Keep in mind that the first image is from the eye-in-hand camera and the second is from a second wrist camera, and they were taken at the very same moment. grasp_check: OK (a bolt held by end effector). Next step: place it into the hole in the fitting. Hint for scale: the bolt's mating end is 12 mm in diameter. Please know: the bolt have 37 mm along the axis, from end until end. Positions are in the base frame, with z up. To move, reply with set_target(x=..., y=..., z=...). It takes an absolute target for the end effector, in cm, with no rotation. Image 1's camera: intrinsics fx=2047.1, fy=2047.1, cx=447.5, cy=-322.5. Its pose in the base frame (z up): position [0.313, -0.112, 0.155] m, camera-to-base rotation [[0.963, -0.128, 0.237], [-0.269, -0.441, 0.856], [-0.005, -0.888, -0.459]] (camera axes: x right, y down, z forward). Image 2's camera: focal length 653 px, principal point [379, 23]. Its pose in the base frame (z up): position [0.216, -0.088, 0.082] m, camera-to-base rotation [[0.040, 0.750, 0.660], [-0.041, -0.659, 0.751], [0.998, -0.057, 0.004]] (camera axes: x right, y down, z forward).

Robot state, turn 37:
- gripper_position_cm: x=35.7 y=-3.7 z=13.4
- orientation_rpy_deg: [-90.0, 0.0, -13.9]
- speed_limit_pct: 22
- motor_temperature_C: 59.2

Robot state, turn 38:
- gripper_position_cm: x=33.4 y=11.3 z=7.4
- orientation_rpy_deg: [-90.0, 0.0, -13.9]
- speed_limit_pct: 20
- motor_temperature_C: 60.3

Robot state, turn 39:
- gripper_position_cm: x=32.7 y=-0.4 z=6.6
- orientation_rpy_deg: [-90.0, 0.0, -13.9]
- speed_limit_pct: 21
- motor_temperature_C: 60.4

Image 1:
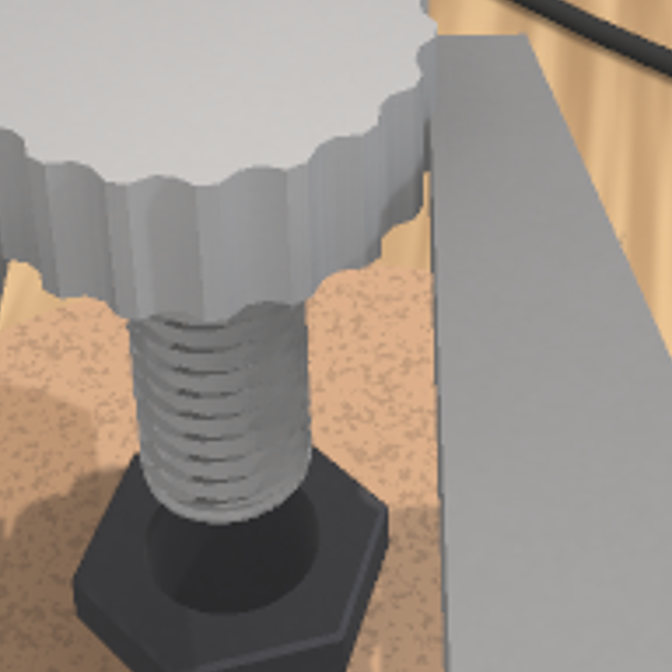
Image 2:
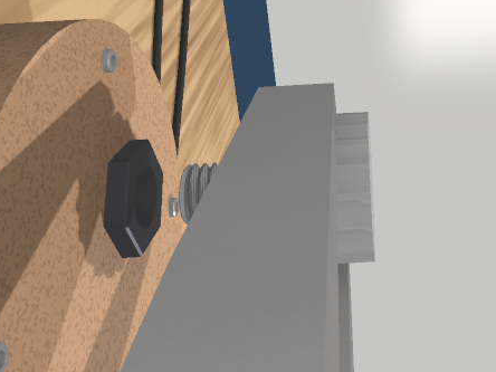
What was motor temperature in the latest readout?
60.4 C
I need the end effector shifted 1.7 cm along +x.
set_target(x=34.4, y=-0.4, z=6.6)
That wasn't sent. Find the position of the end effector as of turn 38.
x=33.4 y=11.3 z=7.4
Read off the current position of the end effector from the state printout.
x=32.7 y=-0.4 z=6.6
